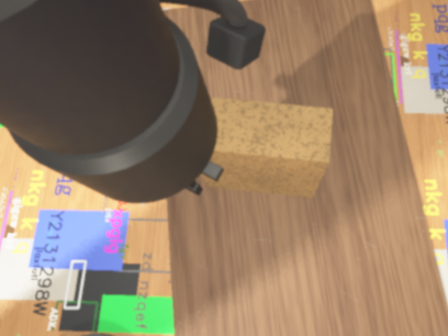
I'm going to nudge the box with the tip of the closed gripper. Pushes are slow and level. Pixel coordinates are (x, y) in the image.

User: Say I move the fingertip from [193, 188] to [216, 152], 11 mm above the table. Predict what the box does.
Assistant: It slides, and turns clockwise by about 25° (seen from above).
